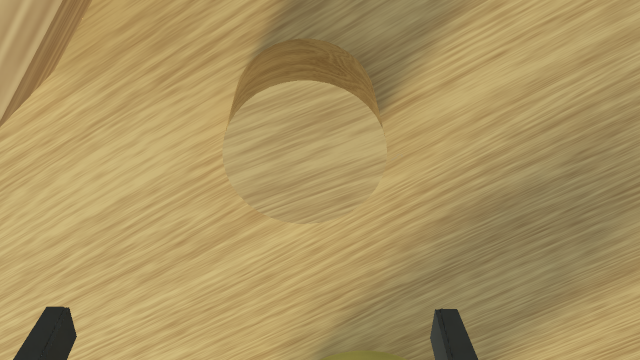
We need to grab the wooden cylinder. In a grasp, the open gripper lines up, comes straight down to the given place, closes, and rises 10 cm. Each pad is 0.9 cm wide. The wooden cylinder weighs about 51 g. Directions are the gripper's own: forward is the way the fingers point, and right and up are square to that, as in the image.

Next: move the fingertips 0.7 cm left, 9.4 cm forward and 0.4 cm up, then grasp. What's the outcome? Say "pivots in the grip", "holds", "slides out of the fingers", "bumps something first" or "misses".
bumps something first

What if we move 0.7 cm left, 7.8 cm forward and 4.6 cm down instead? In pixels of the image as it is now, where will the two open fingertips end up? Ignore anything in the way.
[144, 260] and [360, 262]

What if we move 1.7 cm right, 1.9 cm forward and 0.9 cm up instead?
[161, 239] and [489, 242]

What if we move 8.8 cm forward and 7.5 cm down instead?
[176, 299] and [372, 300]

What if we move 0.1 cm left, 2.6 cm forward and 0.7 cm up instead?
[99, 227] and [415, 230]

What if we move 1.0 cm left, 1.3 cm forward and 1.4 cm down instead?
[62, 325] and [379, 326]

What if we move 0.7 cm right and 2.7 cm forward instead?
[133, 248] and [439, 250]
